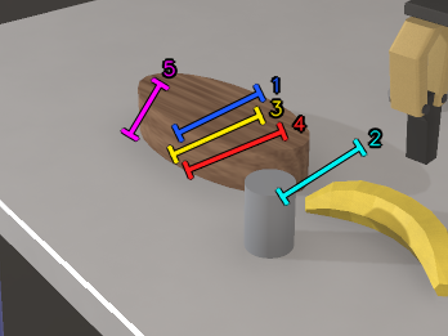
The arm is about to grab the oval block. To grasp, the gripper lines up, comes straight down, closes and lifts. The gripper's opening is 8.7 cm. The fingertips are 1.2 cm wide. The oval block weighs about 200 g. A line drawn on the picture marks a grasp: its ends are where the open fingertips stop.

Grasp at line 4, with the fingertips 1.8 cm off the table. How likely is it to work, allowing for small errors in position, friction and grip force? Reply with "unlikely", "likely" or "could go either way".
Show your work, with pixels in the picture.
Open fingertips: [187, 170] and [282, 131]
Way in: a finger hits the oval block at [278, 108].
Answer: unlikely
